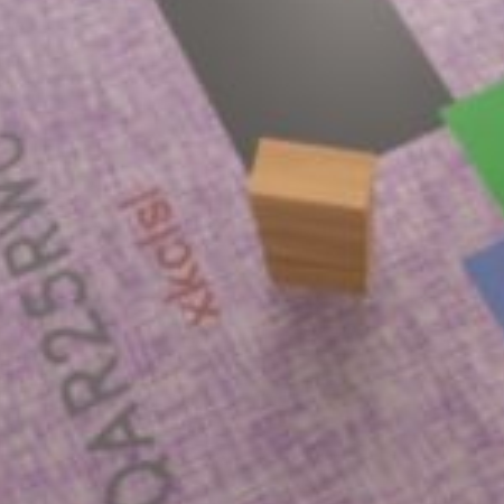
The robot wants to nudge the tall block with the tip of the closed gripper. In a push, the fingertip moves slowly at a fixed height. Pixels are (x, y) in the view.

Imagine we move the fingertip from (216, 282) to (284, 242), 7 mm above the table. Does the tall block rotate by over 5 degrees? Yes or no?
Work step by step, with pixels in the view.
In the view, it goes mostly right.
The center of mass is at (317, 224). Projected to the push's height, it's at (321, 257).
The push's line passes above the center of mass.
Pushing right, above the center of mass, turns it clockwise.
Answer: Yes
